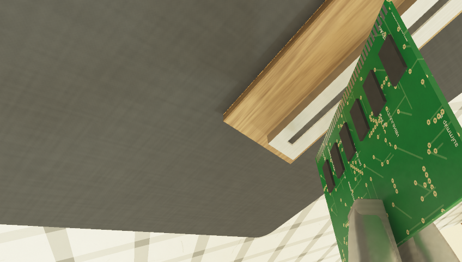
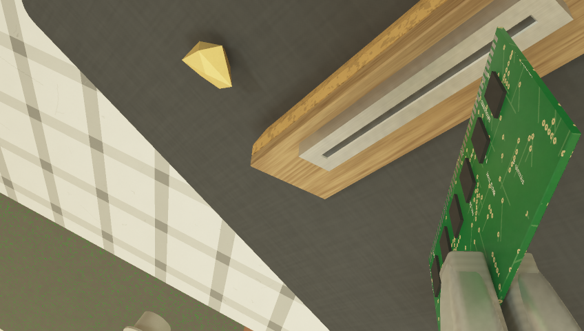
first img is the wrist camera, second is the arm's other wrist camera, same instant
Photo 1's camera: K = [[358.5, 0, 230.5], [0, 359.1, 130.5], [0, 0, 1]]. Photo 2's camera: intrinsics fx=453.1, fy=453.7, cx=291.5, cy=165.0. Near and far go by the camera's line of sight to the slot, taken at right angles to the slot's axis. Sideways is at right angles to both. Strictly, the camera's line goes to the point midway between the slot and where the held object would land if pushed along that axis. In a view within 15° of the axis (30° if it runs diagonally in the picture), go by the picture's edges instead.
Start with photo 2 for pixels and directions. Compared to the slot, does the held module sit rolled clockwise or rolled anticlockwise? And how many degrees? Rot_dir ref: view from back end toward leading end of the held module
Anticlockwise, 37 degrees

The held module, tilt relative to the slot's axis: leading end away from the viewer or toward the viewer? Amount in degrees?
Away, 21 degrees

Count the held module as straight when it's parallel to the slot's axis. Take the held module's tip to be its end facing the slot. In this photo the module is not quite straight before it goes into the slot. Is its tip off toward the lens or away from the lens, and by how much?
Away from the lens, 21°

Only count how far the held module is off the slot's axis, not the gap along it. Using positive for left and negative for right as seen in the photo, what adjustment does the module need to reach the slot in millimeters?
+13 mm

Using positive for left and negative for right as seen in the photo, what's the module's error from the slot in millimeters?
-13 mm

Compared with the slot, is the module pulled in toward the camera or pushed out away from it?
Pushed out

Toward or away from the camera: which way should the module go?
Toward the camera
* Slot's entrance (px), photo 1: (360, 77)
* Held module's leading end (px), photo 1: (342, 99)
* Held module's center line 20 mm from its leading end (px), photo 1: (357, 143)
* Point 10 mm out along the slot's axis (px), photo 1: (368, 88)
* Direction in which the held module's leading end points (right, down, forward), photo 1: [-0.09, -0.82, 0.56]
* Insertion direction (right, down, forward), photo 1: [-0.01, -0.57, 0.82]
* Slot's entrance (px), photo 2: (408, 101)
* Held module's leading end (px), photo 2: (459, 162)
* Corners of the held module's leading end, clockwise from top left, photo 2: (494, 34), (500, 34), (433, 254), (429, 253)
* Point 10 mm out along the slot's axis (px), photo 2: (411, 123)
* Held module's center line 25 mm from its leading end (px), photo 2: (472, 211)
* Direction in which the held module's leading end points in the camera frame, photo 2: [0.14, -0.57, 0.81]
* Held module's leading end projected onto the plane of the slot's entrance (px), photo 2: (449, 107)
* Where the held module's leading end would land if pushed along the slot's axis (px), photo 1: (328, 72)
